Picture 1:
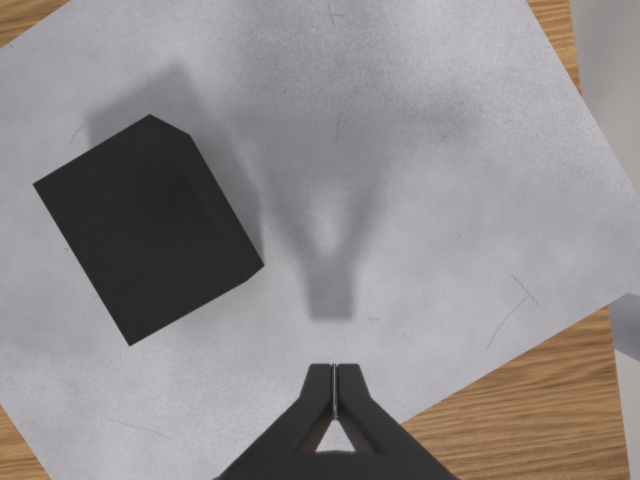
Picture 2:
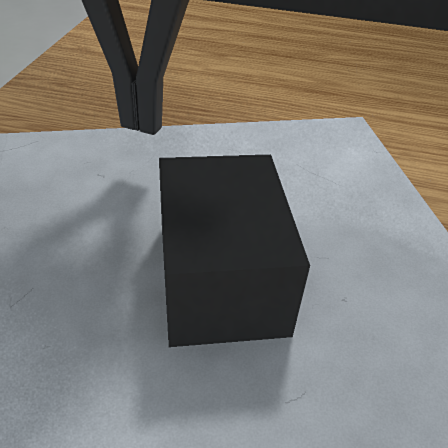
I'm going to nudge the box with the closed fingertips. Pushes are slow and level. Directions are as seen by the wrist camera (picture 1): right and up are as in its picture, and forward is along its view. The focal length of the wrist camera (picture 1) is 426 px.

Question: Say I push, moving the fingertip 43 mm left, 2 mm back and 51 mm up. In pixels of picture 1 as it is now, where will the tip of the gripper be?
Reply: [221, 243]

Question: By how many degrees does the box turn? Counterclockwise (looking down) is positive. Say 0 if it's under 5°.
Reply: 12

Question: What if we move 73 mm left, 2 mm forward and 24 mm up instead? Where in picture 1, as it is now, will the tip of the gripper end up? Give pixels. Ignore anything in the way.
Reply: [149, 312]

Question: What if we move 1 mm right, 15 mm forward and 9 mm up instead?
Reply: [336, 342]

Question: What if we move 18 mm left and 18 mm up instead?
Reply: [287, 328]

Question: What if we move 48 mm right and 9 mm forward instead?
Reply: [451, 368]

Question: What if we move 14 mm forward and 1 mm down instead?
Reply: [332, 367]
